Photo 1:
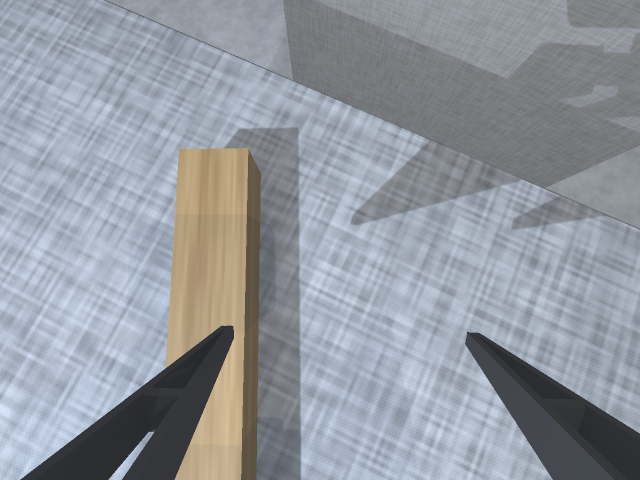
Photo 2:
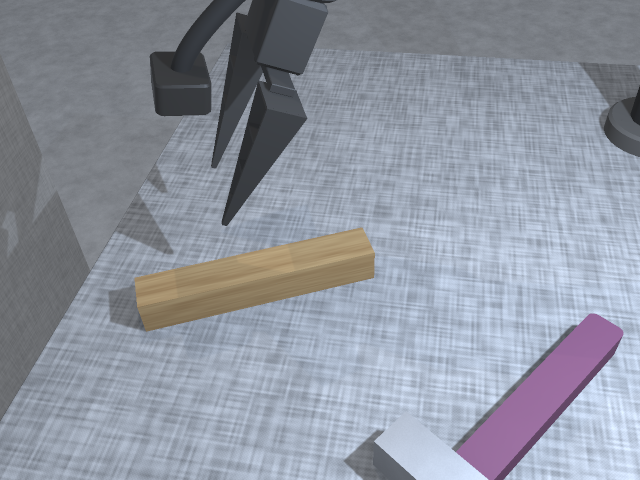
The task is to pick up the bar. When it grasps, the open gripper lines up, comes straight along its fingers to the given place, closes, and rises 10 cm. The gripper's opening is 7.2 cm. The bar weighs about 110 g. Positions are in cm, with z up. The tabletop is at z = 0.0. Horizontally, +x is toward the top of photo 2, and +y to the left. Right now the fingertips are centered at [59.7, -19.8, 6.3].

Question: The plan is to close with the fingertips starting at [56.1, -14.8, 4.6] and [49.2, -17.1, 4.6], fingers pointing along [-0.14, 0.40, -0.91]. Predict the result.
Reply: The fingers miss it, and close on air.
